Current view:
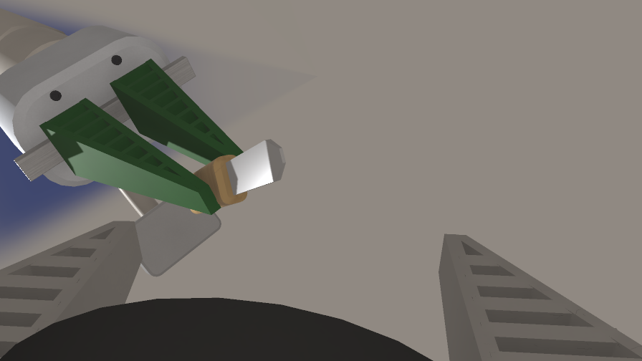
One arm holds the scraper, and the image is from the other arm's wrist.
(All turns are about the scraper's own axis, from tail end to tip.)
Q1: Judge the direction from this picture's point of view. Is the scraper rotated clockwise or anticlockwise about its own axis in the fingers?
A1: Clockwise
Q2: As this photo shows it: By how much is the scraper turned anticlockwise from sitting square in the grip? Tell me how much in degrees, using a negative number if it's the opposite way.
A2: -23
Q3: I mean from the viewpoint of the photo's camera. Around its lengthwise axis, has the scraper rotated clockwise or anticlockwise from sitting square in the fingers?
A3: Clockwise
